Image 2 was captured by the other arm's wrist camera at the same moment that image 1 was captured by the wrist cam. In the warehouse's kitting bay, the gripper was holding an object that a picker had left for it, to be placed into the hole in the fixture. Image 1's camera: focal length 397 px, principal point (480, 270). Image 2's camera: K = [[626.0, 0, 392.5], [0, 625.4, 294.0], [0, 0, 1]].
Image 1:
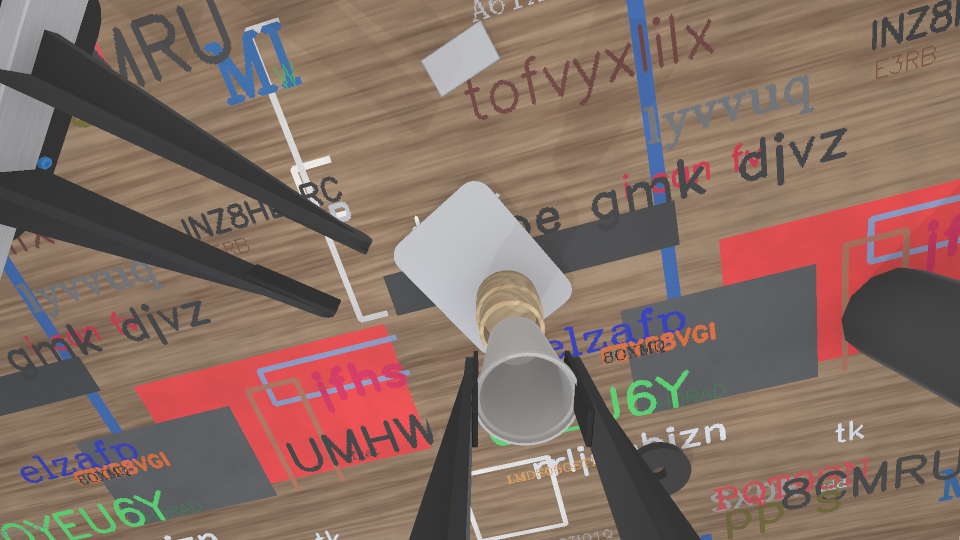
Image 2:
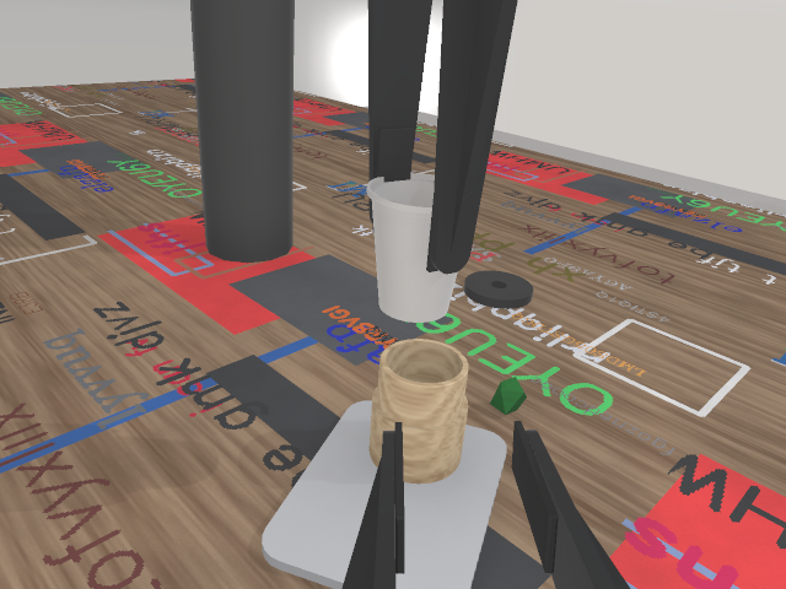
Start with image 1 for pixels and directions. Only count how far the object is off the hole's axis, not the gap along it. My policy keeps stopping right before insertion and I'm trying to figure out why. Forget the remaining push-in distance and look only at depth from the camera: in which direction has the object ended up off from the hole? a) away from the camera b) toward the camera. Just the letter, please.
b

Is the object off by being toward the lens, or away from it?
Toward the lens, 7.6 mm.
